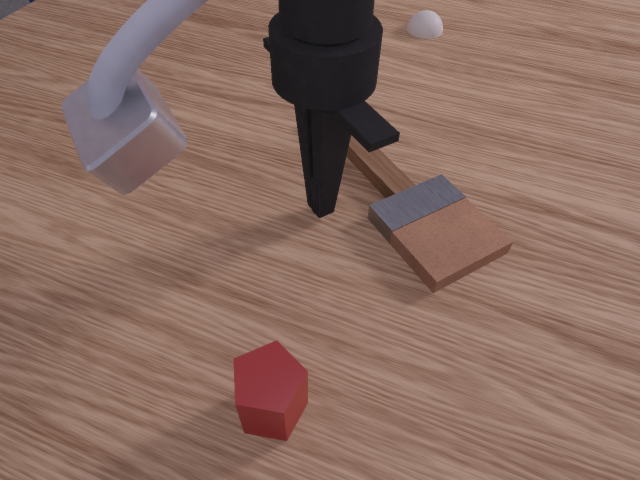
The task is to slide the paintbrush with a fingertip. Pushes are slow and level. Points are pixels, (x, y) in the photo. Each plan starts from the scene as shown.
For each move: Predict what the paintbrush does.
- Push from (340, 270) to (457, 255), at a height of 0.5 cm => It slides, and turns counterclockwise by about 20° (seen from above).
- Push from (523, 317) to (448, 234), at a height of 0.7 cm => It slides along with almost no turn.
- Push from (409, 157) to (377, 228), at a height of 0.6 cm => It slides, and turns counterclockwise by about 30° (seen from above).
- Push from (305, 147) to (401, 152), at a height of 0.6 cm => It slides, and turns clockwise by about 25° (seen from above).
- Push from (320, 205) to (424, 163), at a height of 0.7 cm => It slides, and turns clockwise by about 35° (seen from above).
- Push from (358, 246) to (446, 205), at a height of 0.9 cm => It slides, and turns counterclockwise by about 25° (seen from above).
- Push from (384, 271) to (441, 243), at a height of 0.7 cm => It slides, and turns counterclockwise by about 15° (seen from above).
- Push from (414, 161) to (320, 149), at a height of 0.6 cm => It slides, and turns counterclockwise by about 20° (seen from above).
